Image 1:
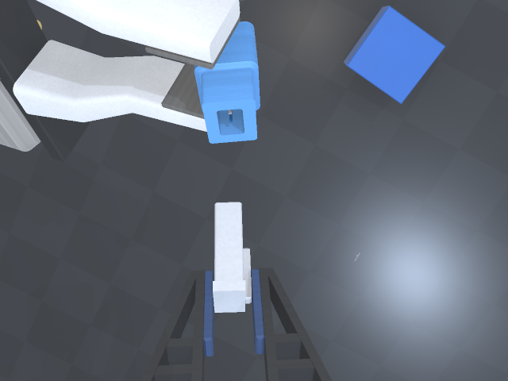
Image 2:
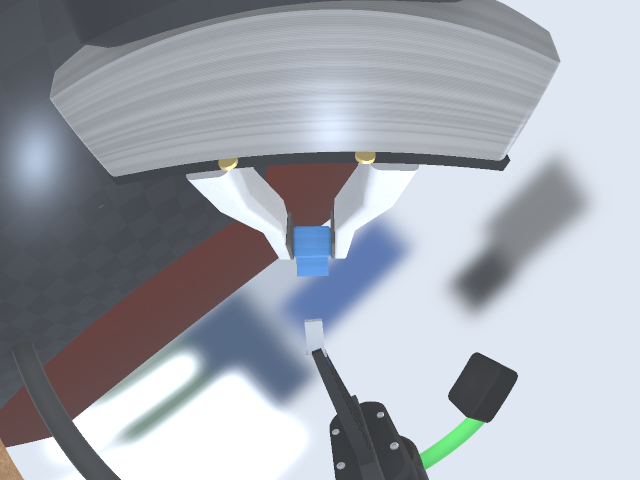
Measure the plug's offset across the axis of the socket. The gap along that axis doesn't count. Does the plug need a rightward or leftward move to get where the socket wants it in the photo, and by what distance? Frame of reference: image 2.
Rightward, 0.7 mm
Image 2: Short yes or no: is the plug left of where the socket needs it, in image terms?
Yes
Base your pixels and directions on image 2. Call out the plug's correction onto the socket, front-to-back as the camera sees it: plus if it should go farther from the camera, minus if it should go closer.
+1.8 mm
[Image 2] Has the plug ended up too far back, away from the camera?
No
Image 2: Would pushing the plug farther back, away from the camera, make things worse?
No
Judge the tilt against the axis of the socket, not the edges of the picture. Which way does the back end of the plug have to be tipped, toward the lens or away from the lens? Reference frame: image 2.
Away from the lens
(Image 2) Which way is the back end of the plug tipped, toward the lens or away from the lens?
Toward the lens
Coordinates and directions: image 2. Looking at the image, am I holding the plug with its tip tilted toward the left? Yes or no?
Yes
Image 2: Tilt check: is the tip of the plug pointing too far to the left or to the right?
left
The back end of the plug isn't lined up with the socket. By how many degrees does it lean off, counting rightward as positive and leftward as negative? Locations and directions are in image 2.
+4°
